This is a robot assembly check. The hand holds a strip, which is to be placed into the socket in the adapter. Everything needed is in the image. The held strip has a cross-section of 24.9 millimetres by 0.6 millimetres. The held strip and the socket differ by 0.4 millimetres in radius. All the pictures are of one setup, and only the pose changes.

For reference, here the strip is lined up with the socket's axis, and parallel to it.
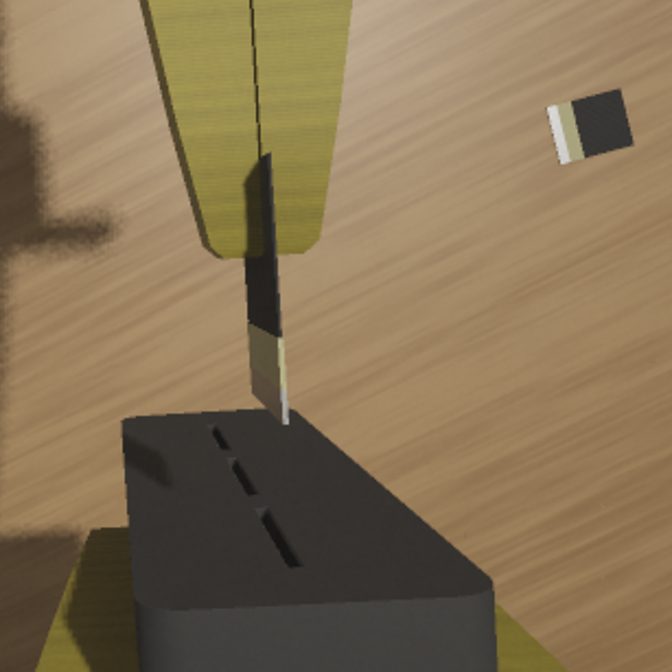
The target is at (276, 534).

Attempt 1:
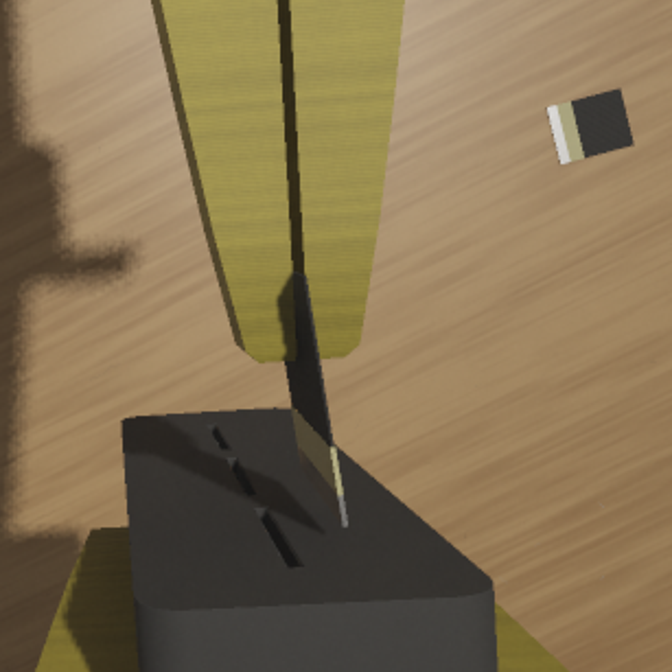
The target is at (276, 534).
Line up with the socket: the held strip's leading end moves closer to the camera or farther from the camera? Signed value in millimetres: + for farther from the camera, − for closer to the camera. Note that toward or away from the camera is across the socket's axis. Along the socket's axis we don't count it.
-7.5
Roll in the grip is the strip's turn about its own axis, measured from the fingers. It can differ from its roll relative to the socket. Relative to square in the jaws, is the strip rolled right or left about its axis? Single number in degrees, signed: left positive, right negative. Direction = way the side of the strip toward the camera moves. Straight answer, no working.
-0.2
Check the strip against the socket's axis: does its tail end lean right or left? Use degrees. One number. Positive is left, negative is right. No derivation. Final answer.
5.6
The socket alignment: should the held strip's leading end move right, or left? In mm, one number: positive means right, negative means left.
-6.2

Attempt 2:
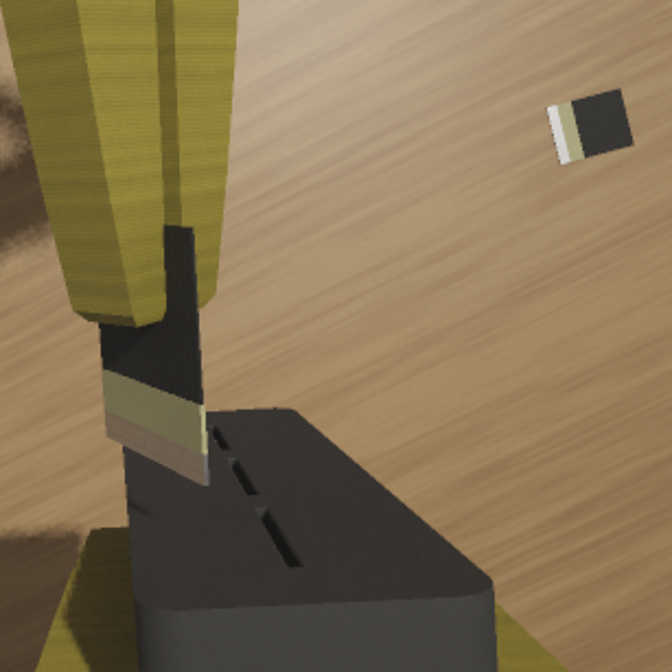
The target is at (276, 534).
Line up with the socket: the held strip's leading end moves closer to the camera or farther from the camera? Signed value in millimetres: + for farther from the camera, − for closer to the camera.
-0.8
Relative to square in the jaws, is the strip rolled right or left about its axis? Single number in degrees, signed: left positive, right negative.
18.5
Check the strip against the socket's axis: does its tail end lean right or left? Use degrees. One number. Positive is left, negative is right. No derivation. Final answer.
-0.5
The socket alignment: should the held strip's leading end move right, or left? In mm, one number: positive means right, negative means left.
15.1

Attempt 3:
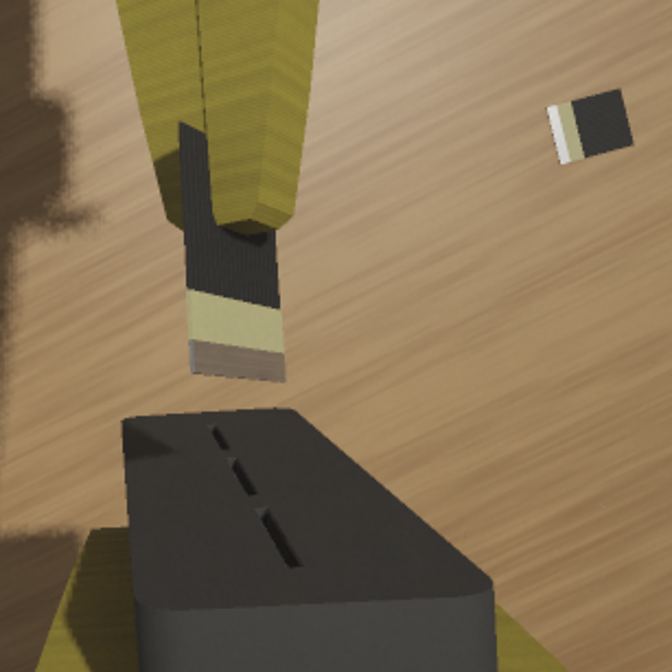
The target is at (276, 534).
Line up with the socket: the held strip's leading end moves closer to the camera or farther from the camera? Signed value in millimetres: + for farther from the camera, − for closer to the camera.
-0.2
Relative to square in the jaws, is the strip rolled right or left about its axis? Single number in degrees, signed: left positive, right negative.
0.0
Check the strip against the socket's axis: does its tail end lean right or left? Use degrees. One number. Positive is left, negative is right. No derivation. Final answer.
0.0
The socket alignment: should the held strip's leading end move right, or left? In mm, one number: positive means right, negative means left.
3.1

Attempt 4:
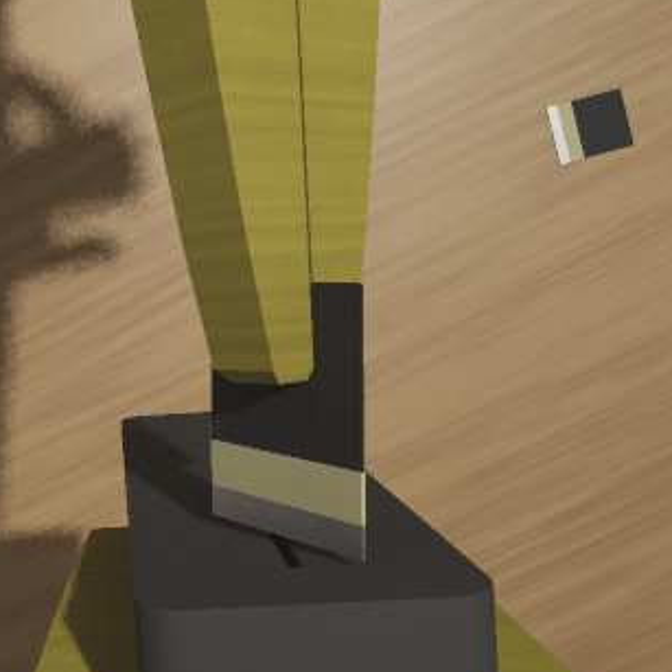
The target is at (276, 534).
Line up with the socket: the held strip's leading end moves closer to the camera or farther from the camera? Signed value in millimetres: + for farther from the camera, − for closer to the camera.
5.7
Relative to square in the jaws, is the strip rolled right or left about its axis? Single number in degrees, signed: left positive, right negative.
0.0
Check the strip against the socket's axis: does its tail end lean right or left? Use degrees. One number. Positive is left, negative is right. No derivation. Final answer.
-2.8
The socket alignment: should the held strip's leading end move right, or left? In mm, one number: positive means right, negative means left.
-0.7

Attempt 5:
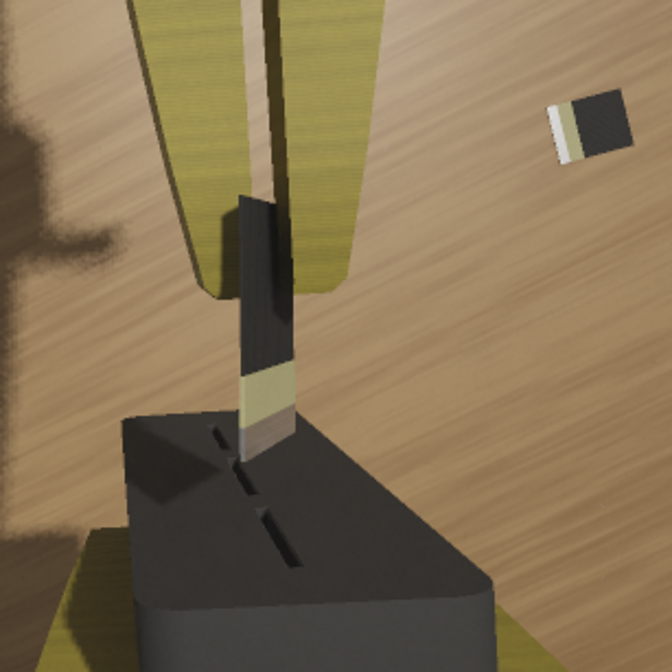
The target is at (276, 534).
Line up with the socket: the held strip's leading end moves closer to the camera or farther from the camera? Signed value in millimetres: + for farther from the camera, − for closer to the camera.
-0.2
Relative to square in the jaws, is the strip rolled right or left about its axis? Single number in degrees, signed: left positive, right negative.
23.6
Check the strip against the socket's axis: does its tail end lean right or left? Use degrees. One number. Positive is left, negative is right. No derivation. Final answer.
-3.0
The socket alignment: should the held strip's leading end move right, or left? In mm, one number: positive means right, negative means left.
0.1

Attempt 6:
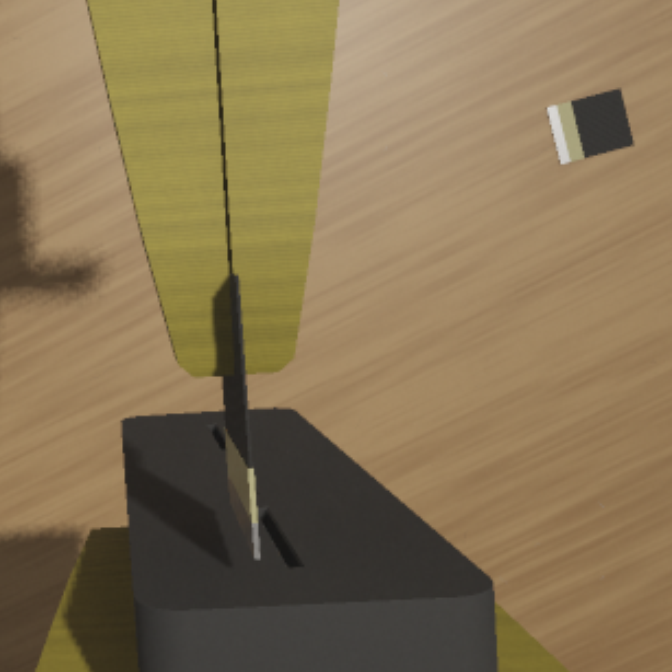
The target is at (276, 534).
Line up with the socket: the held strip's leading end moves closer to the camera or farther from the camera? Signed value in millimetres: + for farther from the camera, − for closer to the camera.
7.3
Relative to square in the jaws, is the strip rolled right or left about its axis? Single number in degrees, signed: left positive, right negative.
0.0
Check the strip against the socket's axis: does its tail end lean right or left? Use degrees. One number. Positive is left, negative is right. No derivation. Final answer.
0.4
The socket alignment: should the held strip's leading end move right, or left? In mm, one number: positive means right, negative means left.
3.9
